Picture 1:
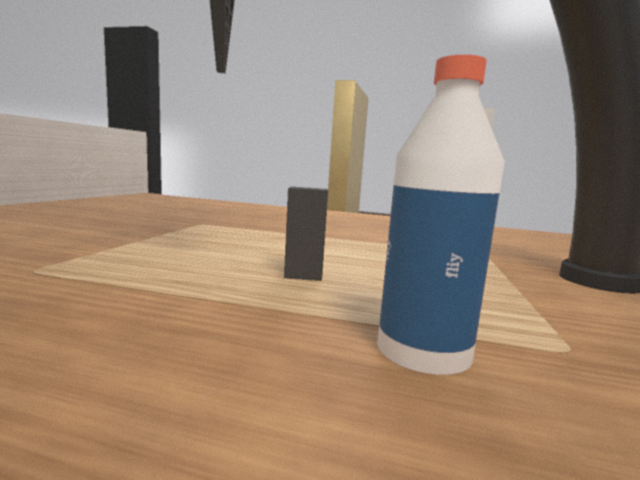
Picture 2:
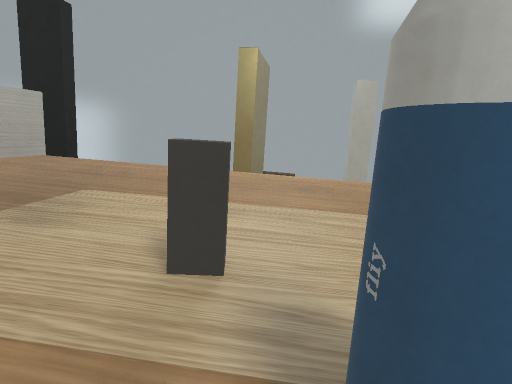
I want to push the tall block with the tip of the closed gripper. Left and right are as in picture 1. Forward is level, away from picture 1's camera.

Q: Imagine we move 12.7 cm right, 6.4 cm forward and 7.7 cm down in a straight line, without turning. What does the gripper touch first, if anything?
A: Nothing
